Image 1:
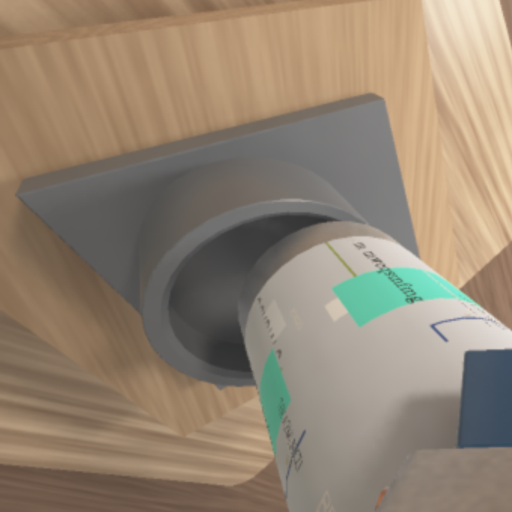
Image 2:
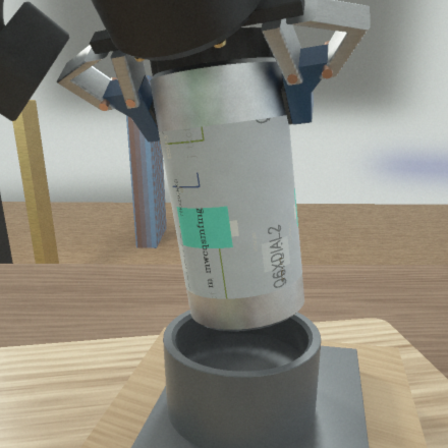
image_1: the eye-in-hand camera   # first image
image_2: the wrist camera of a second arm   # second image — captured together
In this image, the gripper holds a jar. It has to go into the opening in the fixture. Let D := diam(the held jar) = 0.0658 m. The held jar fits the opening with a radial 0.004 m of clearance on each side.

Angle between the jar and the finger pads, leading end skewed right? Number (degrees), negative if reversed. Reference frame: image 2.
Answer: 0.0
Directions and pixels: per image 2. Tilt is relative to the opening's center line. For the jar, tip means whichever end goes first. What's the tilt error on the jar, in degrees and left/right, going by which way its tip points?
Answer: 7.6° right
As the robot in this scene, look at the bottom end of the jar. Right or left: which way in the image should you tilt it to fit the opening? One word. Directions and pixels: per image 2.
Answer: left
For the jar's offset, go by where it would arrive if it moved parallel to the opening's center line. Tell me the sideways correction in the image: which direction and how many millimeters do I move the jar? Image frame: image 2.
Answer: Left, 3.0 mm
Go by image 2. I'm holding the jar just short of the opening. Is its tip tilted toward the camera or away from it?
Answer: Toward the camera.
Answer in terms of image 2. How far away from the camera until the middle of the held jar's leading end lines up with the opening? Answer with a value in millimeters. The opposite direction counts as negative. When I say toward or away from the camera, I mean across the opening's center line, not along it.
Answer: -14.5
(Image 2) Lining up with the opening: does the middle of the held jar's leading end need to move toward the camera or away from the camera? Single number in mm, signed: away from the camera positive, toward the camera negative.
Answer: -14.5
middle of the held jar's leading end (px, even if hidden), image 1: (335, 298)
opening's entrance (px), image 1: (291, 302)
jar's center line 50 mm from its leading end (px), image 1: (388, 372)
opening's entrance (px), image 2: (242, 332)
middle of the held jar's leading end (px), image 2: (247, 306)
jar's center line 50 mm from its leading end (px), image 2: (236, 222)
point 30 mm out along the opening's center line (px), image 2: (242, 282)
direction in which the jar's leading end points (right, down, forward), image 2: [0.12, 0.94, 0.33]
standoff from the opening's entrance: 8.9 mm
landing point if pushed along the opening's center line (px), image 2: (247, 320)
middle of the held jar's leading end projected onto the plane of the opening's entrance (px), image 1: (328, 286)
